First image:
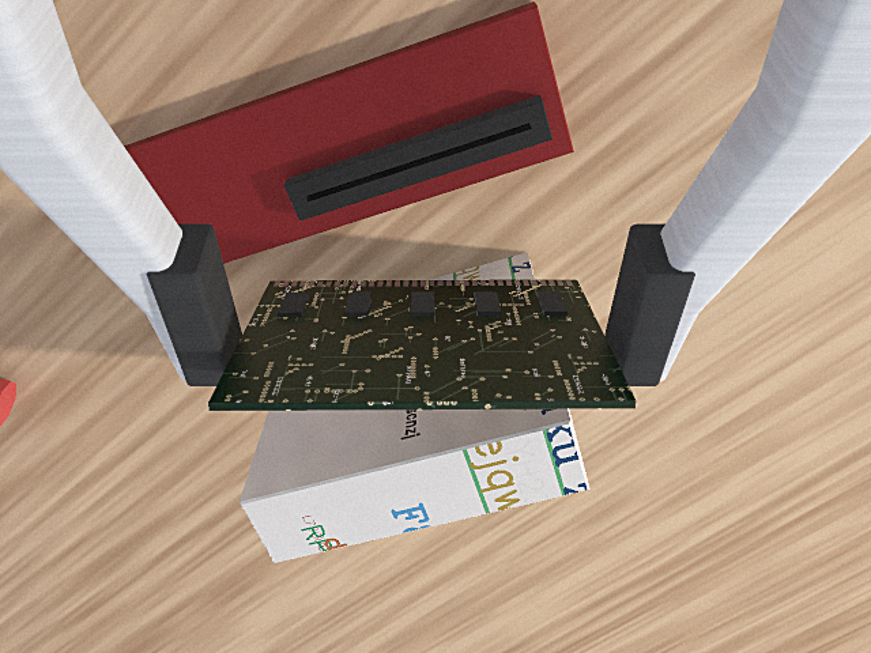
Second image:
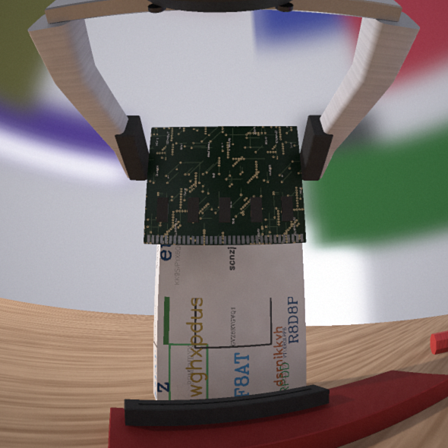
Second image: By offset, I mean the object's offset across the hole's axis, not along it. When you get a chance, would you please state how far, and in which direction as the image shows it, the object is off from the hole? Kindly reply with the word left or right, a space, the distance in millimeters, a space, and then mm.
left 3.1 mm
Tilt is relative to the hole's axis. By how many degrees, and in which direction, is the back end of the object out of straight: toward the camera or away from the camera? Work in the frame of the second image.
4.7°, toward the camera
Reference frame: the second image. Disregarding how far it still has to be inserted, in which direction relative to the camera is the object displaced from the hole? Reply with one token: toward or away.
away
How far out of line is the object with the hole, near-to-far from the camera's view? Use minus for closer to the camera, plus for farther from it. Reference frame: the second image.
+7.9 mm
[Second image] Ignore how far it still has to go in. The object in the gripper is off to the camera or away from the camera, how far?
Away from the camera, 7.9 mm.
